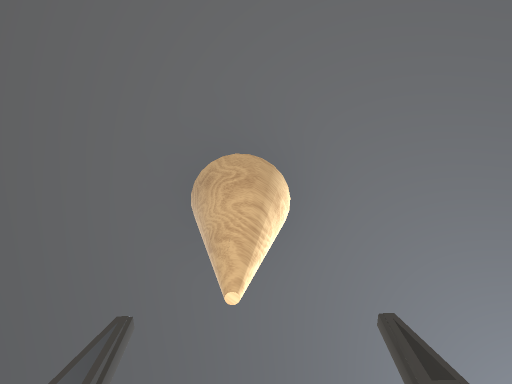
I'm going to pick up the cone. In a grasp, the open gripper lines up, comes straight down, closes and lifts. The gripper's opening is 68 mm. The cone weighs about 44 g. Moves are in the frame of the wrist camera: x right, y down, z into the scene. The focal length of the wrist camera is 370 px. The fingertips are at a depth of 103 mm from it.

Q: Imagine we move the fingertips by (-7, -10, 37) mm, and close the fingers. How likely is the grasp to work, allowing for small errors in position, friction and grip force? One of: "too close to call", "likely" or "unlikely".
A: likely
